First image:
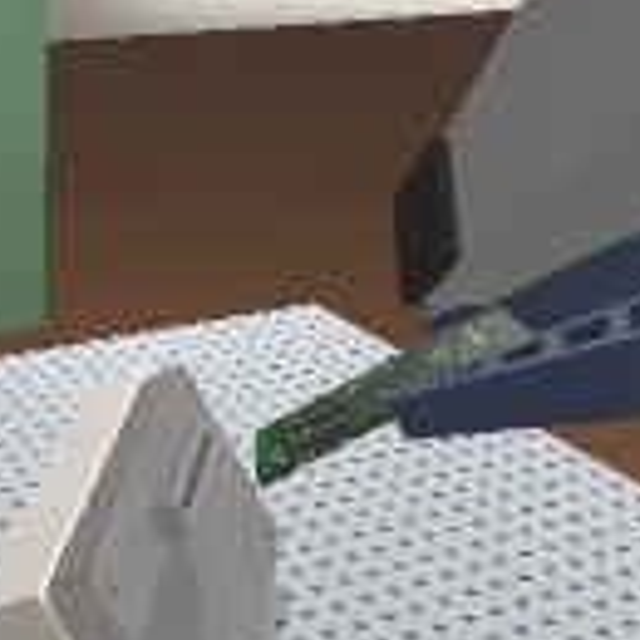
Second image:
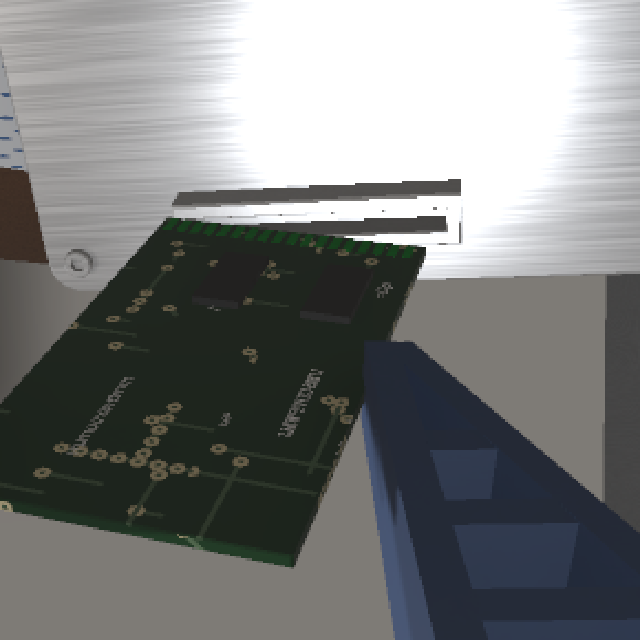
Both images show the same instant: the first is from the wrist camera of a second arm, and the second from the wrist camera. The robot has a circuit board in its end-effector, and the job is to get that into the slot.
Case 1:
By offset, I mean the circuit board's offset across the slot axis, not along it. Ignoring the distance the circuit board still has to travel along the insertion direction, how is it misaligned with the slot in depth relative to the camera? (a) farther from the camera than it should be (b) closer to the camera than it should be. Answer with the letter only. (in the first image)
a
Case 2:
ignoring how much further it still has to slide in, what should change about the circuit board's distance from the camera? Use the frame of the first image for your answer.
make it closer
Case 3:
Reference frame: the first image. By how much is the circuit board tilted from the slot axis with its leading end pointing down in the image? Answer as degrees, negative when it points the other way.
6
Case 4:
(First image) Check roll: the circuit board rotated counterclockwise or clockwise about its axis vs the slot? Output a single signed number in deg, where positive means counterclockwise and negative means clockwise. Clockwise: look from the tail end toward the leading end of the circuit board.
-5
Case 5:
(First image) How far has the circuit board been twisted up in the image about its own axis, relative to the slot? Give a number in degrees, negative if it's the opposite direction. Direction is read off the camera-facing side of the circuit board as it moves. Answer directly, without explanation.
5
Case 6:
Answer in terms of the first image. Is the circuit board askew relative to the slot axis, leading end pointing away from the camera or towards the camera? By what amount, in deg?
9° towards
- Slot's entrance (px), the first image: (198, 469)
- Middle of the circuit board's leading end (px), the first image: (257, 458)
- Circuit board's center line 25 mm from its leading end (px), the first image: (356, 405)
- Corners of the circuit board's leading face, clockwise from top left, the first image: (254, 431), (257, 437), (260, 488), (257, 482)
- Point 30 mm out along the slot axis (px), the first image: (317, 420)
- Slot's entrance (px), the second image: (315, 225)
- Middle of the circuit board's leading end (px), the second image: (292, 236)
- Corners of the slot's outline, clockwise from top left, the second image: (187, 220), (446, 209), (446, 230), (190, 240)
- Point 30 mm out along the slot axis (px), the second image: (294, 315)
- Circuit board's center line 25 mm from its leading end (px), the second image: (234, 324)
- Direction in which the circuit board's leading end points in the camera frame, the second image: [0.30, -0.61, 0.73]
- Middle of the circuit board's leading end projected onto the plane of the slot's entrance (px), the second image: (302, 202)
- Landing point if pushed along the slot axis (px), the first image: (207, 478)
